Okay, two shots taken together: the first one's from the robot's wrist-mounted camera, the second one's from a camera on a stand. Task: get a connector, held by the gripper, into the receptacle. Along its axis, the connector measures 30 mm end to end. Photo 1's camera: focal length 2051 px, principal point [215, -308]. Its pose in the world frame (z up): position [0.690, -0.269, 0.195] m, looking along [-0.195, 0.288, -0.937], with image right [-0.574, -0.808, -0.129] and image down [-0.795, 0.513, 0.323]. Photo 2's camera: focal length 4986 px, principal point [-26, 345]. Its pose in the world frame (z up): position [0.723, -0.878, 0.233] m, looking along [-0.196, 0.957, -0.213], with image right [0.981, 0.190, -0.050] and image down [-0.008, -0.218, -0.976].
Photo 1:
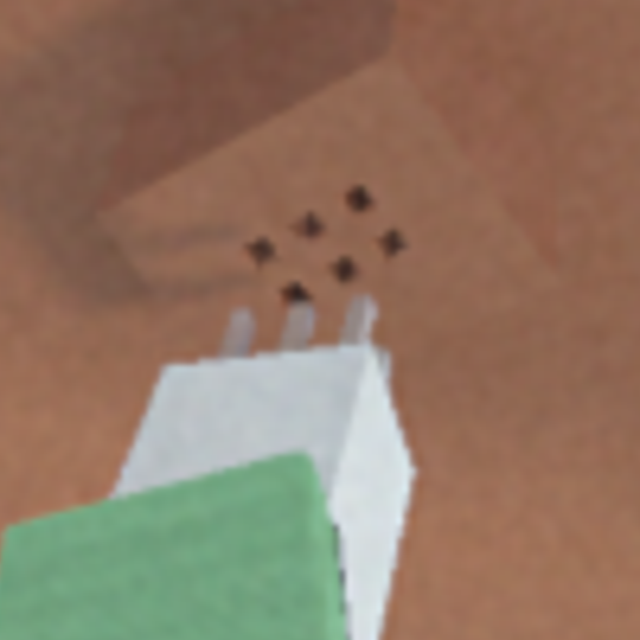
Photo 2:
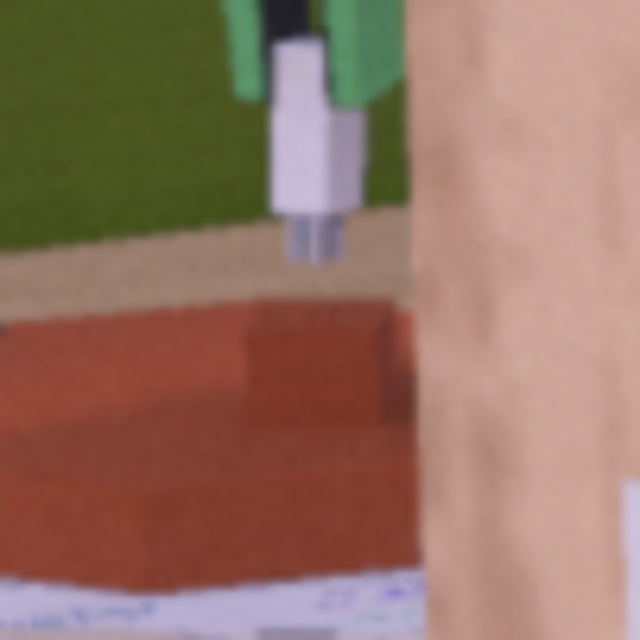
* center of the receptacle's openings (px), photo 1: [325, 250]
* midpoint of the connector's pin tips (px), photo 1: [312, 338]
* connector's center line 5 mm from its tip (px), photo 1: [295, 395]
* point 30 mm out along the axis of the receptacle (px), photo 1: [273, 630]
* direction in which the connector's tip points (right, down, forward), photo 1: [0.23, -0.32, 0.92]
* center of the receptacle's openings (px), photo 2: [320, 314]
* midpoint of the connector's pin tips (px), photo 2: [314, 259]
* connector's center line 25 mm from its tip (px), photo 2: [320, 77]
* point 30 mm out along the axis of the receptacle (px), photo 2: [312, 97]
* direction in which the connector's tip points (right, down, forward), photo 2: [-0.02, 0.99, 0.14]
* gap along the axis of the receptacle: 7.4 mm
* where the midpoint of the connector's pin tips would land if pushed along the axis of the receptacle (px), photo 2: [316, 313]
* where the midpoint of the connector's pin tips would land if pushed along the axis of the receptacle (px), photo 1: [323, 260]
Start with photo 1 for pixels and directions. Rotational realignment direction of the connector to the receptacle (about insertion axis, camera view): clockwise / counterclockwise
counterclockwise
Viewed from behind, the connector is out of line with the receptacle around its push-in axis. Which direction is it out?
Clockwise
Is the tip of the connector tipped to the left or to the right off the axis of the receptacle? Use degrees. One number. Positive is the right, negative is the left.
+6
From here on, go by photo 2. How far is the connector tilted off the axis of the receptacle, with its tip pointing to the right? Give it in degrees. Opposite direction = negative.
-4
